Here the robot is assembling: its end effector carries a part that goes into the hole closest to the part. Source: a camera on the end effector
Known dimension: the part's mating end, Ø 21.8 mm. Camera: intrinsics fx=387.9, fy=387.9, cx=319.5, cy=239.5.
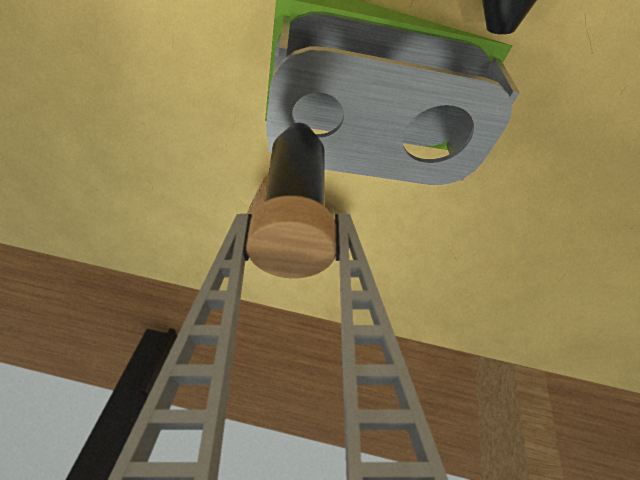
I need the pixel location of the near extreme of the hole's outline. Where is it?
[319, 92]
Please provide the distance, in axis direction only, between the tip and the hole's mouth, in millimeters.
4 mm
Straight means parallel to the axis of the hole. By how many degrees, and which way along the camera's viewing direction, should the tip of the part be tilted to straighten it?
3° toward the camera
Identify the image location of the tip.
[299, 133]
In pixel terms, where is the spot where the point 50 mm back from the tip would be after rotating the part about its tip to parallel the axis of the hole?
[294, 220]
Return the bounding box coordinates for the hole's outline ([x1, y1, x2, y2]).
[292, 92, 343, 137]
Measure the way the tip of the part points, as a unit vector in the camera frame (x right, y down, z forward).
[0.01, -0.76, 0.65]
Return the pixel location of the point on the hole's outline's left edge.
[292, 115]
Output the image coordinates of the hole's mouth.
[318, 116]
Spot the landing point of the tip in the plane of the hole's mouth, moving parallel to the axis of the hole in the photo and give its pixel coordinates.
[299, 128]
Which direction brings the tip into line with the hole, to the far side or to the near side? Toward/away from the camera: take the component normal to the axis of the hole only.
near side
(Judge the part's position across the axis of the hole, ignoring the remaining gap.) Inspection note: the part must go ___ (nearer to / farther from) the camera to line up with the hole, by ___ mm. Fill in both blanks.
Nearer to, 7 mm
